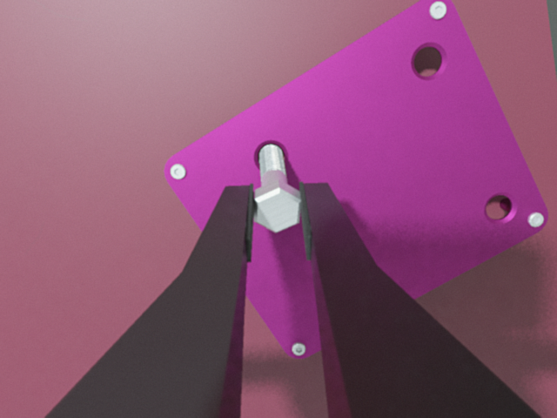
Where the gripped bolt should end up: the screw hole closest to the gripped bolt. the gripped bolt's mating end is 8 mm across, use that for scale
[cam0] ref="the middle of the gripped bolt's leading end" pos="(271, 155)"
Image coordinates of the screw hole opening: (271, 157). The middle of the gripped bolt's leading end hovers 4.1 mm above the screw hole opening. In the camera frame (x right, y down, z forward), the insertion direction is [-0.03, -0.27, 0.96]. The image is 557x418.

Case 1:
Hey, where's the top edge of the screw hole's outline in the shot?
(271, 143)
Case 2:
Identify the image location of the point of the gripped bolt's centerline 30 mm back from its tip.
(276, 200)
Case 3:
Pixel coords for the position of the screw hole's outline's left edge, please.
(257, 157)
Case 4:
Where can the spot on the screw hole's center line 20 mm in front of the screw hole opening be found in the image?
(271, 168)
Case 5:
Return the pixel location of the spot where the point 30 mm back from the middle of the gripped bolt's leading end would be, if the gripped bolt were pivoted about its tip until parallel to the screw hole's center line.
(272, 172)
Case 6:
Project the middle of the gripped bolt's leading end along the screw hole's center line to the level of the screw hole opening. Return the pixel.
(270, 153)
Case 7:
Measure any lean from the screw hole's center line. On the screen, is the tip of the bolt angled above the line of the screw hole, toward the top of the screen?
Yes
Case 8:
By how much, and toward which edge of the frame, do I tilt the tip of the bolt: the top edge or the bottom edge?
16° toward the bottom edge
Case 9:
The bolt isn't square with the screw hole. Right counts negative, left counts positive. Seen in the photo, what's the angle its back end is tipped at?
-2°
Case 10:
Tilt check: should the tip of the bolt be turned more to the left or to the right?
right
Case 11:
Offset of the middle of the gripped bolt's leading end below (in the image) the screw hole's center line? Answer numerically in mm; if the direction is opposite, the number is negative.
-1.5
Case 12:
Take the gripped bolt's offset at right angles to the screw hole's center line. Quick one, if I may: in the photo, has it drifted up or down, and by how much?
Up, 1.5 mm
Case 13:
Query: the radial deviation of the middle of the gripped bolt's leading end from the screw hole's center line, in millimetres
1.5 mm
